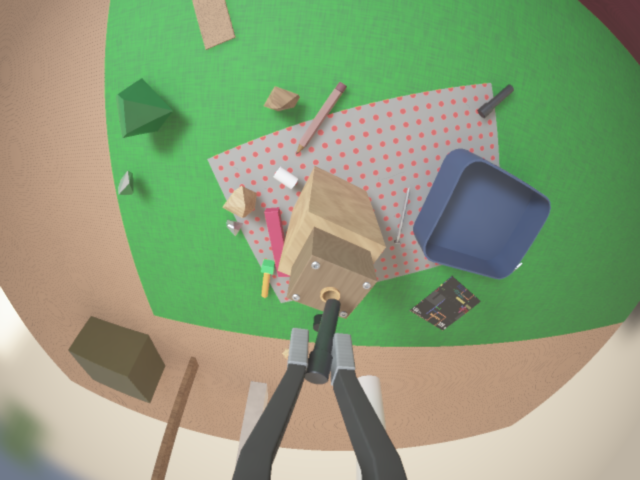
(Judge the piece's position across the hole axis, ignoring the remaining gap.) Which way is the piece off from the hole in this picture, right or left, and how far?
Right, 2.2 mm
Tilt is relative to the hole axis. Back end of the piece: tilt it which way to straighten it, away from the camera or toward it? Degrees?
Away from the camera, 2°
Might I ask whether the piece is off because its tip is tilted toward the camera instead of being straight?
No
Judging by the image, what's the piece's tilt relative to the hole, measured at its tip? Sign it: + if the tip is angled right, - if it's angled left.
10°
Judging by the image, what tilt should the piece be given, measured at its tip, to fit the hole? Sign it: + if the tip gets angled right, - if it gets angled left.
-10°
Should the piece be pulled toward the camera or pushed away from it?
pushed
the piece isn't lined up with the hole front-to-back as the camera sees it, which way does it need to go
back, away from the camera
